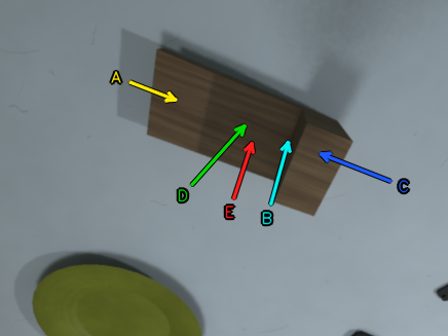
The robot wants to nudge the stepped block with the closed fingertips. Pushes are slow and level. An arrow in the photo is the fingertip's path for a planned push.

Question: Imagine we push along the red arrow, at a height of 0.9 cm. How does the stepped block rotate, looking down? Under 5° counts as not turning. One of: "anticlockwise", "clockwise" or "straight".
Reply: clockwise
